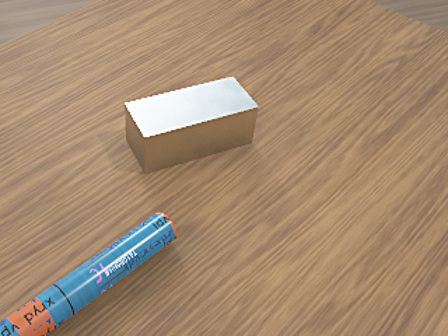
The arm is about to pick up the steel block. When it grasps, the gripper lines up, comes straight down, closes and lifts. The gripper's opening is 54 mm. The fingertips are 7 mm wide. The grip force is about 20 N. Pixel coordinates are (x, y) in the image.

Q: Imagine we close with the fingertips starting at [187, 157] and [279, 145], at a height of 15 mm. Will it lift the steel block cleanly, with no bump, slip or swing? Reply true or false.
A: false
